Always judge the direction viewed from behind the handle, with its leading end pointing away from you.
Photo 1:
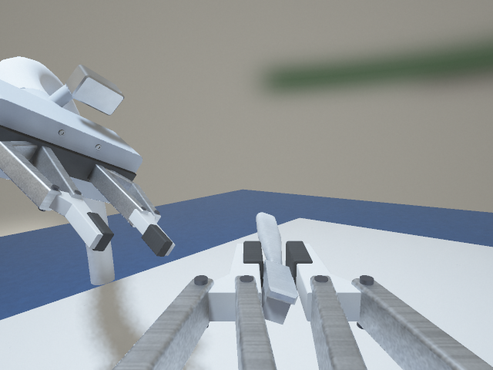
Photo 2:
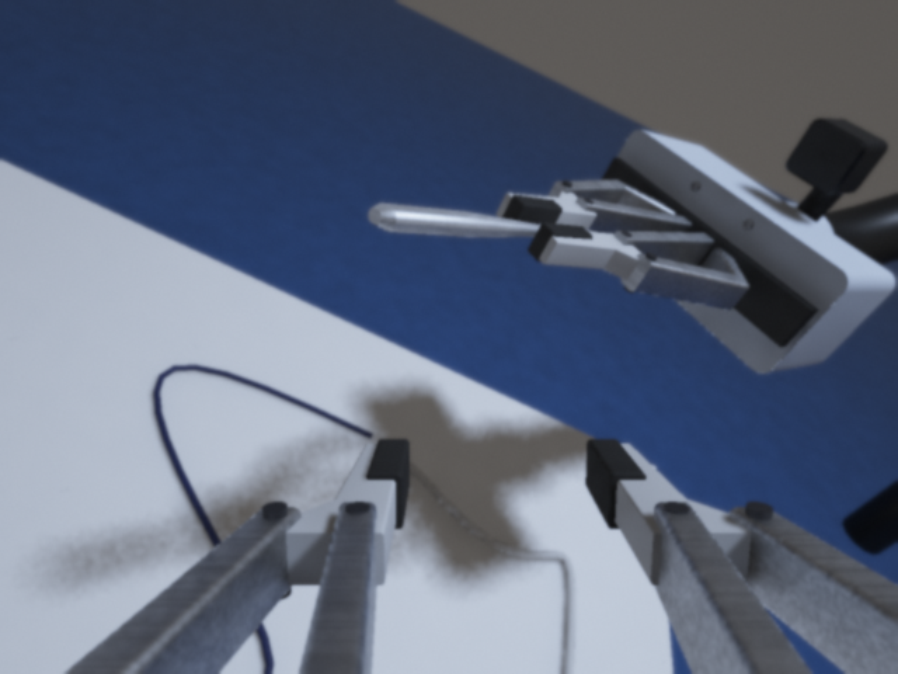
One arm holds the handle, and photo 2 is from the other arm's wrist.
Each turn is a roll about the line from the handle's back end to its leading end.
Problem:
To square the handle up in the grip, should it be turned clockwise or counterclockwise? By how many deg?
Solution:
19° counterclockwise

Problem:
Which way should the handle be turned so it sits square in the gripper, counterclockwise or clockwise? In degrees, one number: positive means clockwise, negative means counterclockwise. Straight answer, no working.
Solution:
-19
